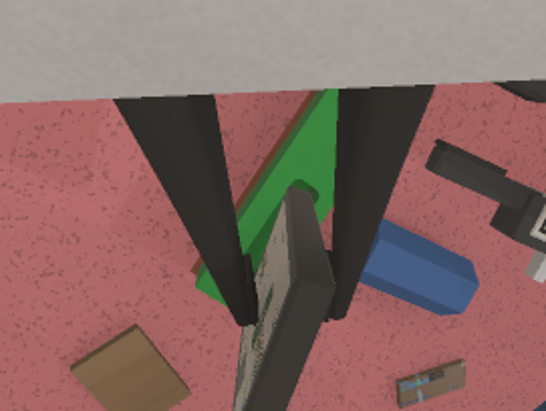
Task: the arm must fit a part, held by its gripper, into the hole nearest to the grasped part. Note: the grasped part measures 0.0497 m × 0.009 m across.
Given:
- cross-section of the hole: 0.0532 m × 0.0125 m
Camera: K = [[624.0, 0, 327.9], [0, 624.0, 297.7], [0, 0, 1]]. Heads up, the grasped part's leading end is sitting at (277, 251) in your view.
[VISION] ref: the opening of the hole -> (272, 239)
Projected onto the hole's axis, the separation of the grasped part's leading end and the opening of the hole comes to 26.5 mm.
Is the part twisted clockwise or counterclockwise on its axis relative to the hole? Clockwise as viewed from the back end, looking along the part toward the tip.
counterclockwise

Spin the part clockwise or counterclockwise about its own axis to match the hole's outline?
clockwise

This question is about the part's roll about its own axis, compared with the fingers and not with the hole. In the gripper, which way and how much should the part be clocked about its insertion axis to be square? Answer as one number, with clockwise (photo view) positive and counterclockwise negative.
-23°

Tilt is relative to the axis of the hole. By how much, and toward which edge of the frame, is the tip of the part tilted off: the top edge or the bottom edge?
6° toward the top edge

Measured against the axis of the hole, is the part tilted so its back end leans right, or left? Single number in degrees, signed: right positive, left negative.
-4

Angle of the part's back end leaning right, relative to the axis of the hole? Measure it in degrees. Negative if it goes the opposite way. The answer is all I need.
-4

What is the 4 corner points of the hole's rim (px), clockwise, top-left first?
(297, 175), (322, 193), (249, 300), (223, 284)

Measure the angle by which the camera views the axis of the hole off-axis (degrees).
10°

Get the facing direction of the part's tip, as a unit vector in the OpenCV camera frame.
[-0.08, -0.36, 0.93]

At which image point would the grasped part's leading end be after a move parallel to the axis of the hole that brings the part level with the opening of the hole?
(271, 239)

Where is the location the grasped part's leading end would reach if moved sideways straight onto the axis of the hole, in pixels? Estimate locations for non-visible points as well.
(277, 251)
